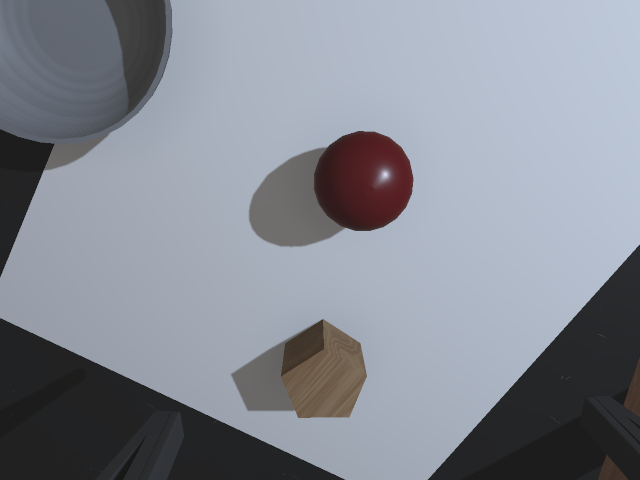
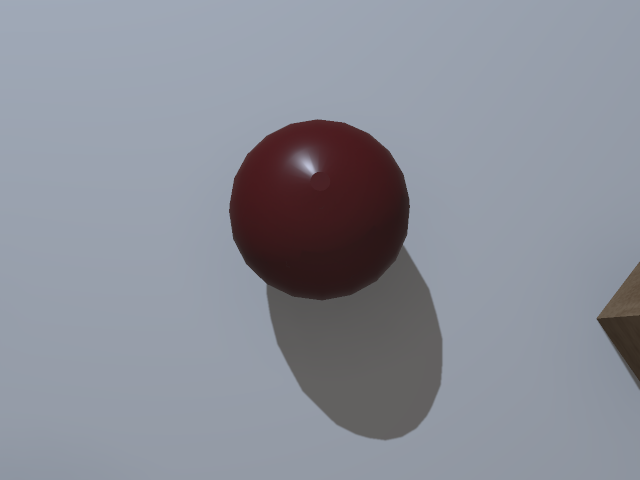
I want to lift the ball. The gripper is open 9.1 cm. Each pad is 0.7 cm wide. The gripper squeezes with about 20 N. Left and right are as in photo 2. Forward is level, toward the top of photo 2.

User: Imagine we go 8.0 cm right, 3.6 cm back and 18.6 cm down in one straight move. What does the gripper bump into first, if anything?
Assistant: Nothing
